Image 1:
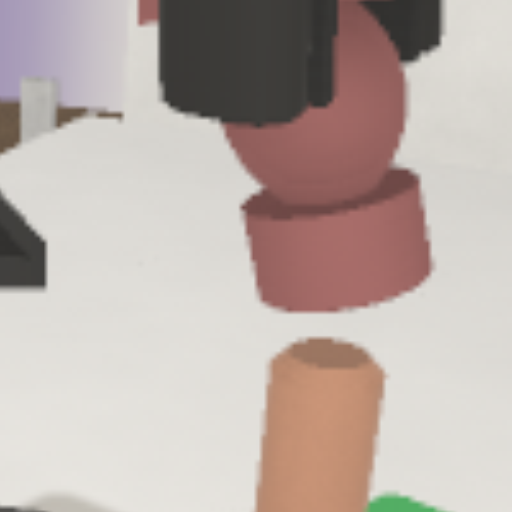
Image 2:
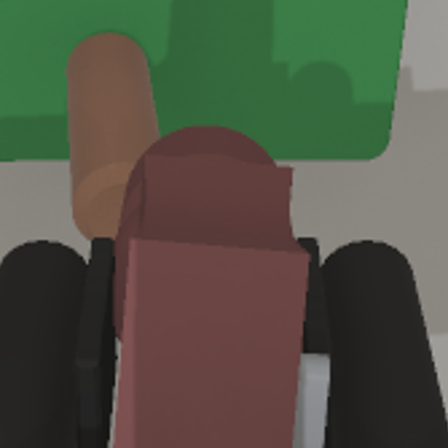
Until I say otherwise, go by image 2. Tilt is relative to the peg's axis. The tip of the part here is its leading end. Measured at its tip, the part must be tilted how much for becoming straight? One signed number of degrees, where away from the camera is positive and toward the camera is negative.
-14°
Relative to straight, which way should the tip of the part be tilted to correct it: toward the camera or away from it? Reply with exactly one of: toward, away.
toward
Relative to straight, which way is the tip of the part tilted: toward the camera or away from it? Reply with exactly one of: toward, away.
away
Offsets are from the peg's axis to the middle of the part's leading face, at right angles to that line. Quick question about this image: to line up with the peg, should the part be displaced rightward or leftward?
It should be displaced leftward.
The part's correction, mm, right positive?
-11.3 mm
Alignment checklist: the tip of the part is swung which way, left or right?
right
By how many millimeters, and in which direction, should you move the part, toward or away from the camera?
2.7 mm away from the camera
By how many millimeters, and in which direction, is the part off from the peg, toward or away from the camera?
2.7 mm toward the camera
